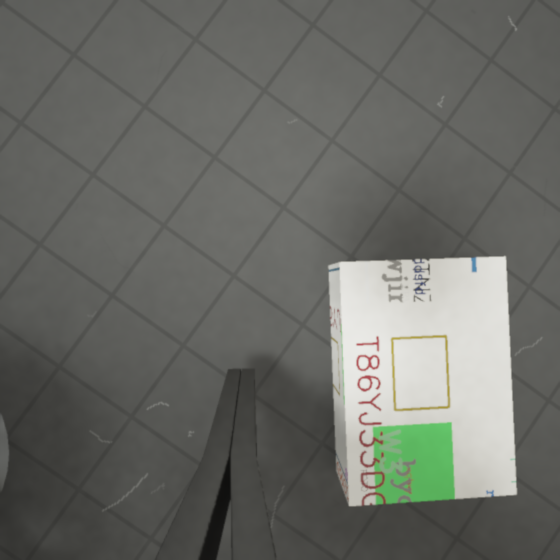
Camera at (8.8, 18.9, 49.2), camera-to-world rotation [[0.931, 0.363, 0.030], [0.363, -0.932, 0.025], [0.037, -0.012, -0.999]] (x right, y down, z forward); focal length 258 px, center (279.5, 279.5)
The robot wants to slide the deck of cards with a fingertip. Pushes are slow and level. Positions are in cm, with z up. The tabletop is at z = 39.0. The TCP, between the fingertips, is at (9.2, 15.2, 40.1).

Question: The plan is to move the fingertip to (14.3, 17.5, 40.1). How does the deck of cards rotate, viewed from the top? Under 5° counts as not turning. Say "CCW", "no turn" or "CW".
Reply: no turn

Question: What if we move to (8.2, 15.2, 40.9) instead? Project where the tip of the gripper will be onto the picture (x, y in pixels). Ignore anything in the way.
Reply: (210, 383)

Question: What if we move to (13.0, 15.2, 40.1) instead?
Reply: (344, 422)
